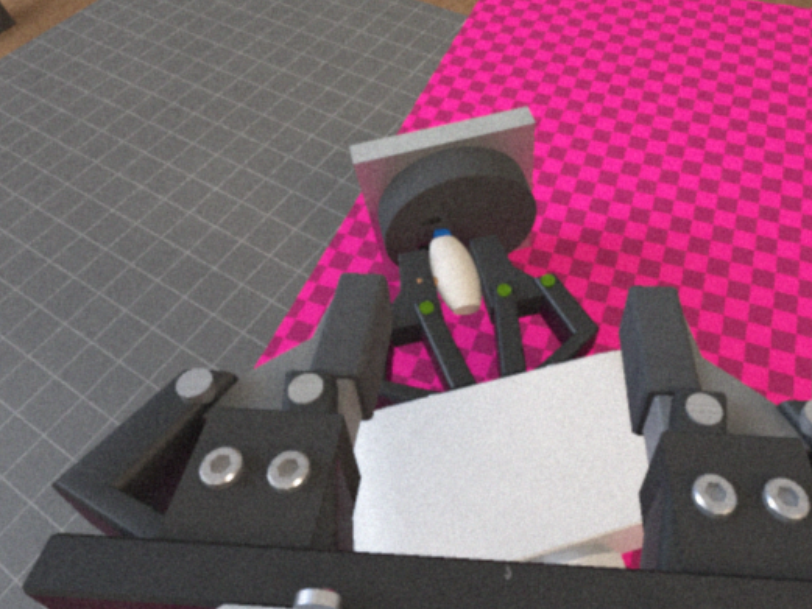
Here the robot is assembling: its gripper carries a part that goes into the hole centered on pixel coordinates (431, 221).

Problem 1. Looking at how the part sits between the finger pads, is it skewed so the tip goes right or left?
Left

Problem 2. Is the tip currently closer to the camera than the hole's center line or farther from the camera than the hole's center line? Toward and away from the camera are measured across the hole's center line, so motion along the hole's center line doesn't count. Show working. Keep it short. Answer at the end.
Tip at (440, 230), hole at (431, 221)
Gap along the axis ≈ 0.2 mm
Pushed straight in, it lands at (440, 230)
Its miss has a component of 10.9 px farther from the camera
Scale that way ≈ 1.72 px/mm
Offset = 10.9 / 1.72 = 6.3 mm
Answer: Farther
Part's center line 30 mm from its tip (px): (463, 298)
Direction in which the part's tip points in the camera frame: [-0.30, -0.76, 0.58]
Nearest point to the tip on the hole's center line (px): (431, 222)
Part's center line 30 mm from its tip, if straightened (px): (461, 298)
